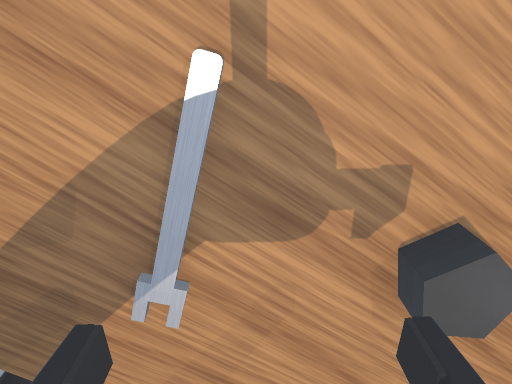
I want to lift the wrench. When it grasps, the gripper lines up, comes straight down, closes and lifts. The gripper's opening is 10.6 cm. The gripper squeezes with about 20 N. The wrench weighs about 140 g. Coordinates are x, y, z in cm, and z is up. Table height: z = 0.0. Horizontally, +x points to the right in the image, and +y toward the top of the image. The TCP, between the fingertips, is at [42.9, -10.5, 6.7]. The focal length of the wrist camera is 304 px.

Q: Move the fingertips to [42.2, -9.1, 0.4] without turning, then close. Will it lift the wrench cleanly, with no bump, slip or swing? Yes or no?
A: Yes

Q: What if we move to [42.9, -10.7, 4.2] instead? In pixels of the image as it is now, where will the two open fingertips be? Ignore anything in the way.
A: [133, 298] and [373, 293]

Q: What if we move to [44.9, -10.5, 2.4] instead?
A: [186, 269] and [401, 265]

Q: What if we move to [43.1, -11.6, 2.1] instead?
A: [154, 282] and [359, 277]

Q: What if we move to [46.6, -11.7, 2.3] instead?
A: [222, 285] and [428, 280]

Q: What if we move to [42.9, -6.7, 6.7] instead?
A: [85, 255] and [422, 248]
